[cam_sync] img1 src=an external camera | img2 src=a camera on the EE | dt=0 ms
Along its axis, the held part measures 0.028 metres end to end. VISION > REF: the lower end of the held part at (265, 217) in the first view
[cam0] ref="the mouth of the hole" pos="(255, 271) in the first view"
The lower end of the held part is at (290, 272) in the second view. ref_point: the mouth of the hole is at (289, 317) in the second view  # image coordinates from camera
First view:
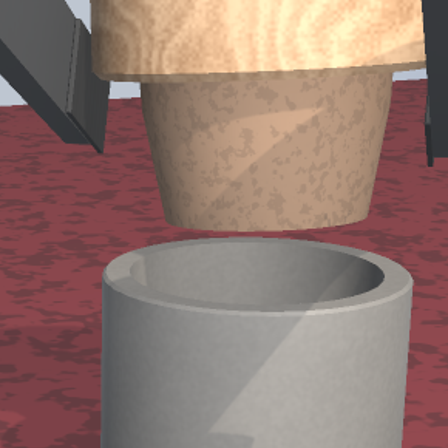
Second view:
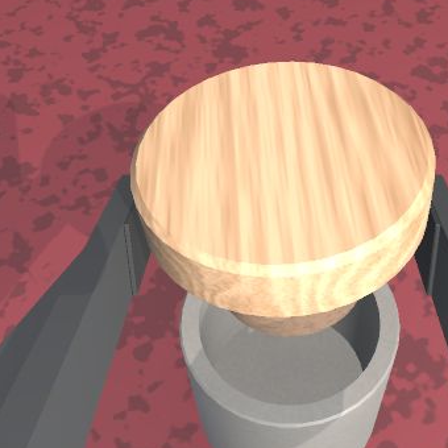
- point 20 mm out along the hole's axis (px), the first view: (262, 102)
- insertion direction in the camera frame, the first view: [0.02, 0.94, 0.33]
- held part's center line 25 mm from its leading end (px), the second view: (282, 163)
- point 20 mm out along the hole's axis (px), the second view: (290, 250)
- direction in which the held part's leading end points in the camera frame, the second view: [0.06, 0.67, 0.74]
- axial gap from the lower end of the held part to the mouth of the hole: 0.54 cm
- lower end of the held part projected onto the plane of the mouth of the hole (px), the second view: (290, 289)
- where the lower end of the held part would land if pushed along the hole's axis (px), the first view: (263, 261)
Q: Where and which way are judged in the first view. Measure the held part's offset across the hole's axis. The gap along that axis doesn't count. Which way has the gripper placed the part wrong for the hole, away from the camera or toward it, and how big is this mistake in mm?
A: Away from the camera, 5.3 mm.
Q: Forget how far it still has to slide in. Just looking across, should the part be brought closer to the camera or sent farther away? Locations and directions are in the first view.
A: closer
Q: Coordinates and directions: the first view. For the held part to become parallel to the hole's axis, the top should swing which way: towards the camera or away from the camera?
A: towards
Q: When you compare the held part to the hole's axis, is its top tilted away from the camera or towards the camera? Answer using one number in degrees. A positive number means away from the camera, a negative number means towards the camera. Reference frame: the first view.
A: 5
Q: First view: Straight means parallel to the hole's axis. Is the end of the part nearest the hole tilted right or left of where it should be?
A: right
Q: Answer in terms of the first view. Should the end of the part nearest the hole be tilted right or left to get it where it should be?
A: left
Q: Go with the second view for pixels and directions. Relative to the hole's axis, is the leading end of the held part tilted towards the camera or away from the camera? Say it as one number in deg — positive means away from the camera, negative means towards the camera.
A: -5
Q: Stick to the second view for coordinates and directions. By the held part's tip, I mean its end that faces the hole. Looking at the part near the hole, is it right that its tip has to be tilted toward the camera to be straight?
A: No
